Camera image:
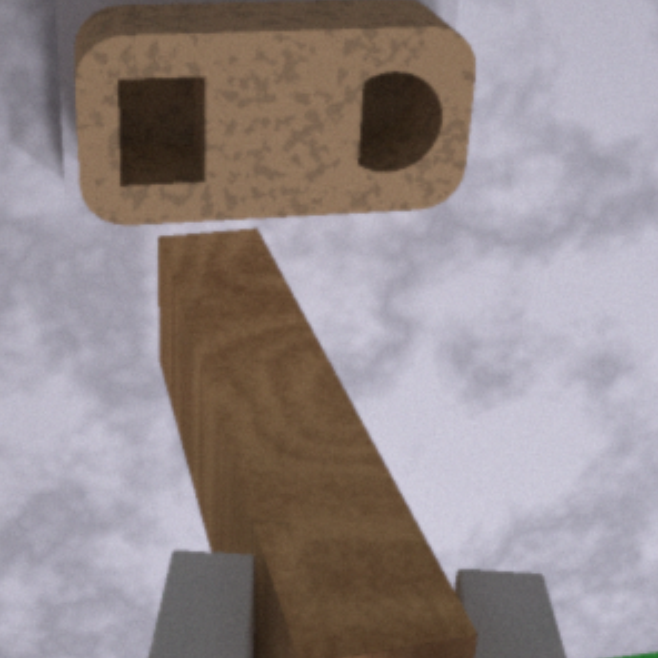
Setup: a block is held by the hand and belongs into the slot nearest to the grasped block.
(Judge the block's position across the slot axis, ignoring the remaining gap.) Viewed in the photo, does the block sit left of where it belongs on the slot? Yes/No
No
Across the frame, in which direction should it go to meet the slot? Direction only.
left
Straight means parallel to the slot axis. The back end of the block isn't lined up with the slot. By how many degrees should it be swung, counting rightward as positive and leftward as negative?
-4°
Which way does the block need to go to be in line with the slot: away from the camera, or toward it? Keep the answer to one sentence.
It needs to go away from the camera.
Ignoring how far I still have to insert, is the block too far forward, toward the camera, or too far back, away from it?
It's too far forward.
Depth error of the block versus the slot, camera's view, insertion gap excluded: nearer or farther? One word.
nearer
